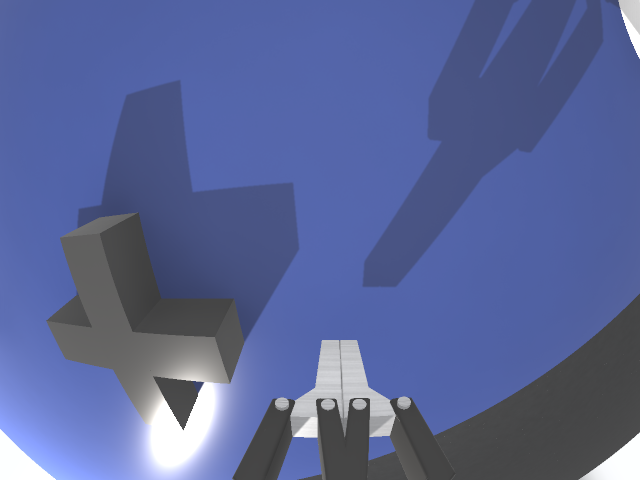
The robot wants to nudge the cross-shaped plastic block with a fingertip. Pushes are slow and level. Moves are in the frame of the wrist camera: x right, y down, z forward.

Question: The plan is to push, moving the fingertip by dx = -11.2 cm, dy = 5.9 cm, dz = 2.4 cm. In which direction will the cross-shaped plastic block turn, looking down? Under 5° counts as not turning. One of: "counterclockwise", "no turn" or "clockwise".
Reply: clockwise

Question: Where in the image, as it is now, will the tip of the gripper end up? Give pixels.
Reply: [156, 411]

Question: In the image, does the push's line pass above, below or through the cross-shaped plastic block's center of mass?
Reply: Below it
